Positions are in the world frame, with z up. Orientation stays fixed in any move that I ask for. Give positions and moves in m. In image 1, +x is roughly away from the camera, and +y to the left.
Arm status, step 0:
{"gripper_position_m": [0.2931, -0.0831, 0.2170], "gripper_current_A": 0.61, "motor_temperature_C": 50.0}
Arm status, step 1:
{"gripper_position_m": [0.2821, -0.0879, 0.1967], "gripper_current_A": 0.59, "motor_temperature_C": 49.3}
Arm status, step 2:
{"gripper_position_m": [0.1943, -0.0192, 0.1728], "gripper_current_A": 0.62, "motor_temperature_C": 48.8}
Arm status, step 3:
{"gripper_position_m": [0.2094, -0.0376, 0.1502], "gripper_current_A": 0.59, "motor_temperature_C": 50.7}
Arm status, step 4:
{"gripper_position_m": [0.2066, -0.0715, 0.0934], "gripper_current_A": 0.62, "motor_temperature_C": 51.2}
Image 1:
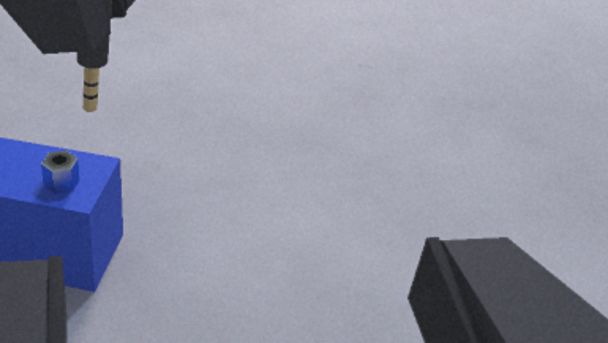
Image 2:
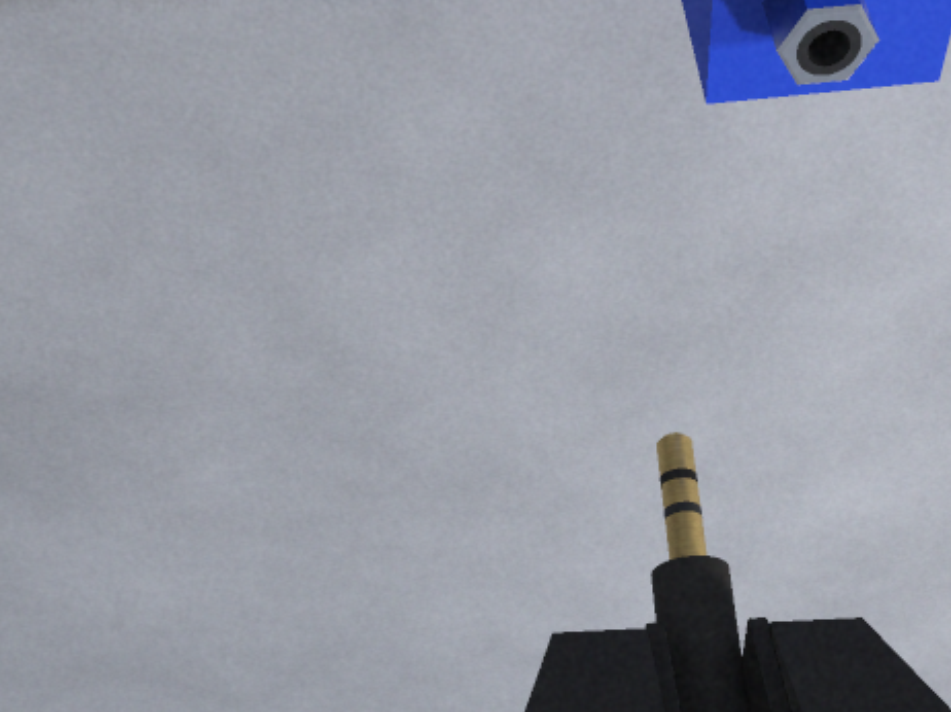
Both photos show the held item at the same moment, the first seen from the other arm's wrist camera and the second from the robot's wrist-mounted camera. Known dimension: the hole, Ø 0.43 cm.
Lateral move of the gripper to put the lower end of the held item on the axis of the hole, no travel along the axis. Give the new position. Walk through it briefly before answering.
Now at [0.2066, -0.0715, 0.0934]
Move by [0.0246, 0.0108, 0.0000]
x: 0.2066 + 0.0246 = 0.2312
y: -0.0715 + 0.0108 = -0.0607
z: 0.0934 + 0.0000 = 0.0934
So: [0.2312, -0.0607, 0.0934]
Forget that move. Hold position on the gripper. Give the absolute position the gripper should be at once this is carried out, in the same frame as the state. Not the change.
[0.2066, -0.0715, 0.0934]
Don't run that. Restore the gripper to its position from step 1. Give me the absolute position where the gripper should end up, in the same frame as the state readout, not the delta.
[0.2821, -0.0879, 0.1967]
